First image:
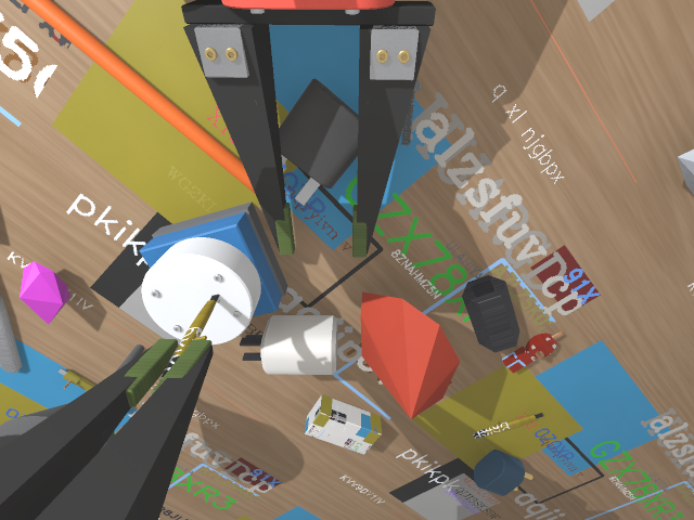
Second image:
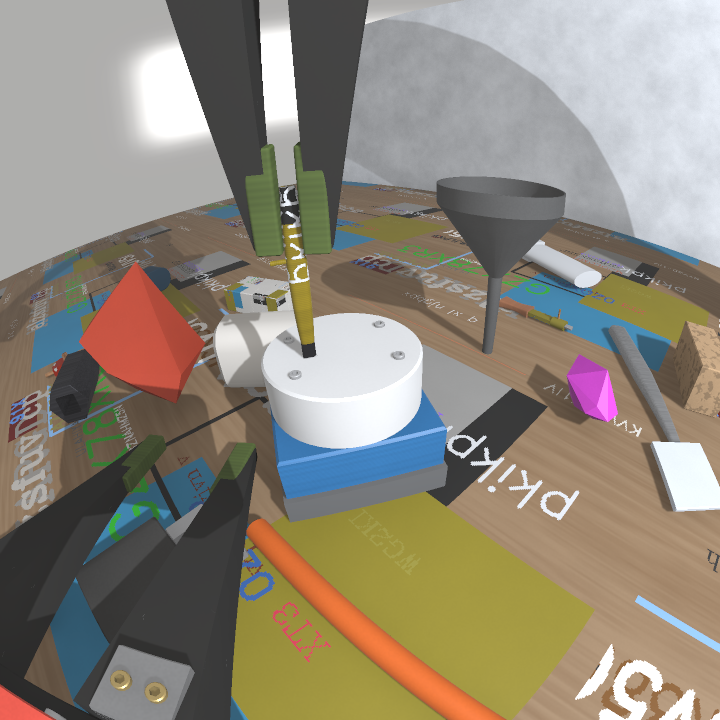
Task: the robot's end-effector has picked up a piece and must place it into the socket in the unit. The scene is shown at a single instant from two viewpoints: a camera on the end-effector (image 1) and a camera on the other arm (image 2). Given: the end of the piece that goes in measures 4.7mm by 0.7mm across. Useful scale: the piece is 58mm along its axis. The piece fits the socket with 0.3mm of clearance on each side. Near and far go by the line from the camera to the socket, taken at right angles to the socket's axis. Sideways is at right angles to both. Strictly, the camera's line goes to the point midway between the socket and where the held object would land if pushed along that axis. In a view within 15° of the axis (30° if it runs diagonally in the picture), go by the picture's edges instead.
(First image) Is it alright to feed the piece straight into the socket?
Yes. It's lined up and straight, so slide it straight in.
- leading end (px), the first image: [215, 295]
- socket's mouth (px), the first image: [215, 295]
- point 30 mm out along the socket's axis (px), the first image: [193, 333]
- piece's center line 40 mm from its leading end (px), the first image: [184, 348]
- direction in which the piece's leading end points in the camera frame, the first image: [0.01, -0.47, 0.88]
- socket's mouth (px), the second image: [310, 357]
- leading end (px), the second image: [309, 356]
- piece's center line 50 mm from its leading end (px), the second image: [290, 212]
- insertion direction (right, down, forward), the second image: [0.06, 0.83, 0.55]
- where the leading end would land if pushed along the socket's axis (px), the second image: [310, 357]
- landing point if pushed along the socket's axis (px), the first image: [215, 295]
